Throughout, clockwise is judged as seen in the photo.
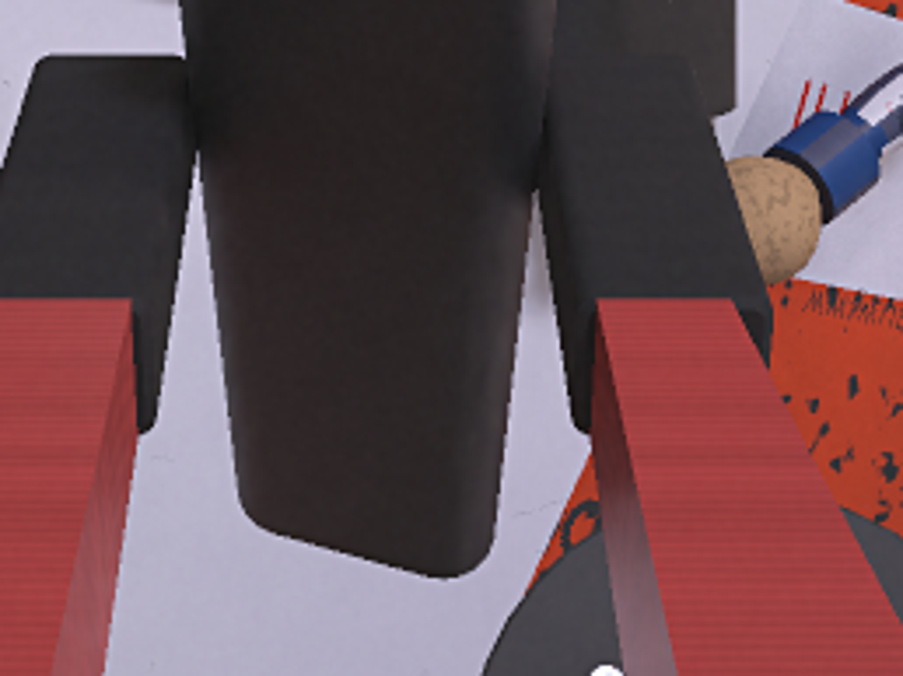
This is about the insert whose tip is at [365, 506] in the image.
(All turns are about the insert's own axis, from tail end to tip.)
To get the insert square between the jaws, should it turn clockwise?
No
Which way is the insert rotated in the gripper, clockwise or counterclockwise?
Clockwise
